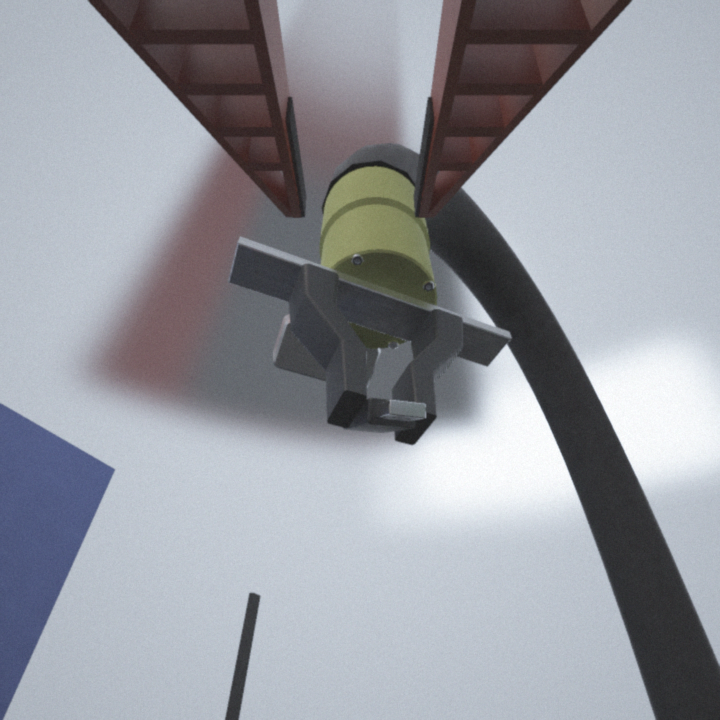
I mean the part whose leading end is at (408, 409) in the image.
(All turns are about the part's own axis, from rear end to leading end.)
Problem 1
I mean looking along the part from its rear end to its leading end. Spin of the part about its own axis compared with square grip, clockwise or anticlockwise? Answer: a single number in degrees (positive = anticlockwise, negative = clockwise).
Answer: -9
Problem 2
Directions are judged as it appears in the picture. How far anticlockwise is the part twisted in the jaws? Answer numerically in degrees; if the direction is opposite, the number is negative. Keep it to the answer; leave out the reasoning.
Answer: 9
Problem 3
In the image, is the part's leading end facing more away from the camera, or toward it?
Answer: toward
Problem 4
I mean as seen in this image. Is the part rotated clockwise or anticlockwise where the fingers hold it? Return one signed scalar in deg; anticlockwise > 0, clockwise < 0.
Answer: 9
